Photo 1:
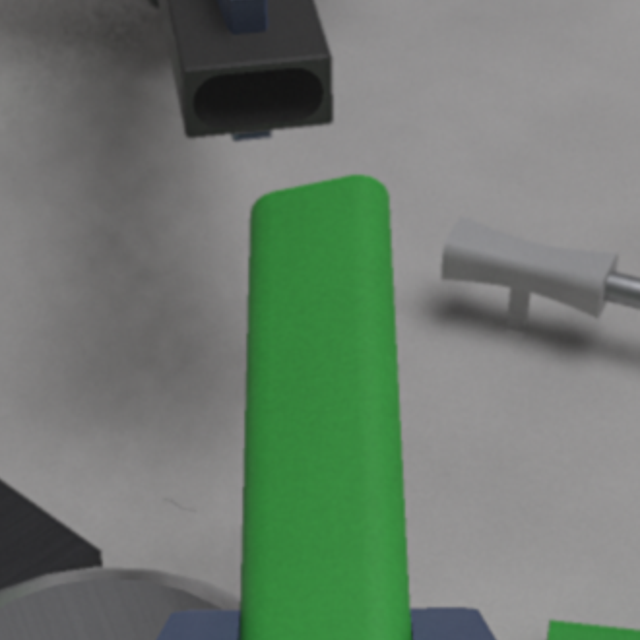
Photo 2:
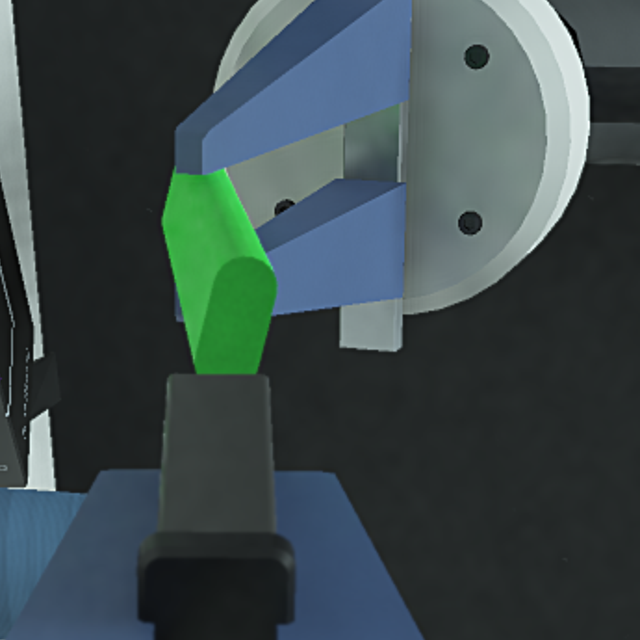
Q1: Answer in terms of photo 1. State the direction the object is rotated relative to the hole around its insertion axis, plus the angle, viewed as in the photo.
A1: counterclockwise, 14°
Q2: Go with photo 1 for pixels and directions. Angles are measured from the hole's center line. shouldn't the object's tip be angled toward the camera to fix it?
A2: no
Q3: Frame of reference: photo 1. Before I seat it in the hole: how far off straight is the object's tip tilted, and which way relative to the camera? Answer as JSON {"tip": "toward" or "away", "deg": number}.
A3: {"tip": "toward", "deg": 2}
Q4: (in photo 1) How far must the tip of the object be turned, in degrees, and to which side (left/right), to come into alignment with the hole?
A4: 9 degrees, left
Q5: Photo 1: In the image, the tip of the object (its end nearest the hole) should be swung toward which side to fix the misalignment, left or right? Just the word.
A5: left
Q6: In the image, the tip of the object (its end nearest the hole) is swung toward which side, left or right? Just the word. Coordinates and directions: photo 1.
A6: right
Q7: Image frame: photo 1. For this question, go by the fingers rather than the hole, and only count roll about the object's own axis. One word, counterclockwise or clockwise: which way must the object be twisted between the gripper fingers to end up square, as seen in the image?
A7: clockwise
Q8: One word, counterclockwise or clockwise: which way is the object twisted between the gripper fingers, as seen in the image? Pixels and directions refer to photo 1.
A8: counterclockwise
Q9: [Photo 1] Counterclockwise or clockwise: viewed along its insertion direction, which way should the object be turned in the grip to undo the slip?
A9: It should be turned clockwise in the grip.
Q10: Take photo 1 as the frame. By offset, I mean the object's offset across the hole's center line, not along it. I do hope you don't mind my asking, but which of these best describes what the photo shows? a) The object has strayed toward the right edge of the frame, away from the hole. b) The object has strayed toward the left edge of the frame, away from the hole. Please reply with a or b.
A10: a
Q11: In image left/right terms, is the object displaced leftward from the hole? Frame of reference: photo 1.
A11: No
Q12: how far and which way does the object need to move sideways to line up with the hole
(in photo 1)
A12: 4 mm left
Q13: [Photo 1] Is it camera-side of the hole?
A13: Yes.
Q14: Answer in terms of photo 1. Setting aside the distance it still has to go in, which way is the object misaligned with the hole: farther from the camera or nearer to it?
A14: Nearer
